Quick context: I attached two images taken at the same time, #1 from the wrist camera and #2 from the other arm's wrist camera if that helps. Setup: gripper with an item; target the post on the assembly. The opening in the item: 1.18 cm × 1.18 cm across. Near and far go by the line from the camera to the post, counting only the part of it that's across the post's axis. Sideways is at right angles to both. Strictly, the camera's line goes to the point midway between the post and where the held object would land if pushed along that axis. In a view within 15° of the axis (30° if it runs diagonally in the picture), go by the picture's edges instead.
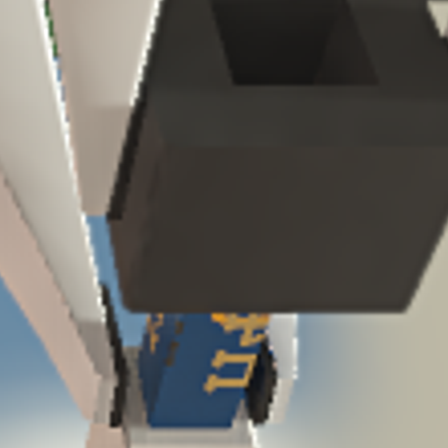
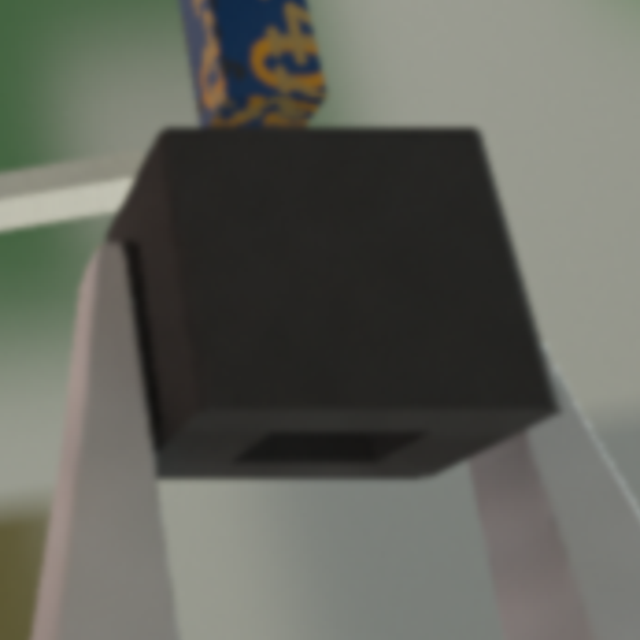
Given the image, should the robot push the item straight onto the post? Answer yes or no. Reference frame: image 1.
Yes. It's lined up and straight, so guide it straight on.

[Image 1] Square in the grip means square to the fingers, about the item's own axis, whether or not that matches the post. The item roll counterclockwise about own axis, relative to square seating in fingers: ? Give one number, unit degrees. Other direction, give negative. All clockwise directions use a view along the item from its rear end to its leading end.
0
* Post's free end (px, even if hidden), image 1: (225, 253)
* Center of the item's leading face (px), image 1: (238, 208)
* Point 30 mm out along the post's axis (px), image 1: (297, 15)
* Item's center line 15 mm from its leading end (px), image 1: (274, 91)
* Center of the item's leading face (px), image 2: (275, 186)
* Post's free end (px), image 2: (262, 117)
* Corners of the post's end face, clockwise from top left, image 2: (225, 96), (328, 96), (297, 137), (201, 137)
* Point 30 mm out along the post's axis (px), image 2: (333, 481)
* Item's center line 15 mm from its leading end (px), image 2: (310, 365)
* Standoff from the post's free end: 6.4 mm
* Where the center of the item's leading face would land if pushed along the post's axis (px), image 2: (262, 117)
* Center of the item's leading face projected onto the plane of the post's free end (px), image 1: (225, 253)
